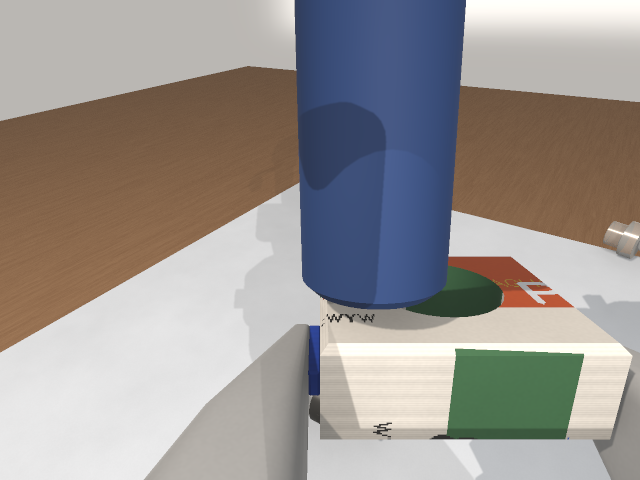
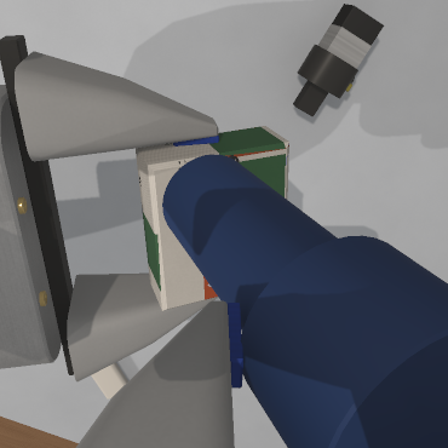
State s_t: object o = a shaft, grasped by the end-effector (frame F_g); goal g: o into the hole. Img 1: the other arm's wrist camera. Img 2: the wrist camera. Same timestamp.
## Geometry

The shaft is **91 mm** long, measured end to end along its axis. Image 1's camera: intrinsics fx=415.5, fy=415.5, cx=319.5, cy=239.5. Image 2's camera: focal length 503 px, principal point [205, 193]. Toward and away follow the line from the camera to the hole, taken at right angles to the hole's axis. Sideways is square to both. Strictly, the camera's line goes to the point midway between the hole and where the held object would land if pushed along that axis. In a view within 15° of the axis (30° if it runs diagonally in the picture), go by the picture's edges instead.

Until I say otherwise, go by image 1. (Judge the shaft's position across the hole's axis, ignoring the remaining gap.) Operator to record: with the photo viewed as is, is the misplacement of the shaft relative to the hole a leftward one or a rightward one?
Leftward

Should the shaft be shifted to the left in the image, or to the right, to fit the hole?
It should be shifted to the right.

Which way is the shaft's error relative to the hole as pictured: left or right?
Left

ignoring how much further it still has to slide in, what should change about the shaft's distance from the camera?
make it farther

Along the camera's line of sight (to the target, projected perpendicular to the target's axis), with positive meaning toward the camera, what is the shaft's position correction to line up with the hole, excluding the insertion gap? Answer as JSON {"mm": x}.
{"mm": -13}

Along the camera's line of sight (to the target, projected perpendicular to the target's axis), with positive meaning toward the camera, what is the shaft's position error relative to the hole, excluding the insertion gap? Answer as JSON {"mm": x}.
{"mm": 13}

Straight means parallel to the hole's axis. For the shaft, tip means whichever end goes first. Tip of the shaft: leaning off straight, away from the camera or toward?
Toward

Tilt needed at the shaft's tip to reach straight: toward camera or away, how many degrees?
Away, 2°
